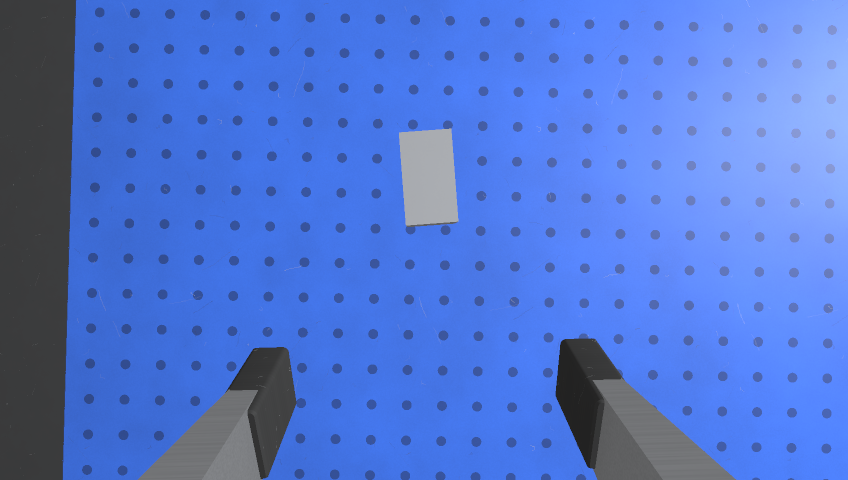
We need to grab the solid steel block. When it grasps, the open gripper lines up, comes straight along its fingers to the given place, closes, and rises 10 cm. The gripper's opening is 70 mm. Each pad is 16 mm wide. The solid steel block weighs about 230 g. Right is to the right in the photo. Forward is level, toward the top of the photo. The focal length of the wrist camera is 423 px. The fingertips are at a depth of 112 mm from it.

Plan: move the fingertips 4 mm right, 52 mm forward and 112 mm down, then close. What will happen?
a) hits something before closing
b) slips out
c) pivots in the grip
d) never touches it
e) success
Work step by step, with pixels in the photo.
Open fingertips: (365, 212) and (497, 208)
Their height above the table: 15 mm
Way in: clear.
The fingers overlap it by 10 mm from their tips.
Width at the pads: 27 mm
Once gripped, the pads press on it head-on.
Weight: about 230 g
Center of mass: (428, 180)
The pads can hold that.
Answer: e
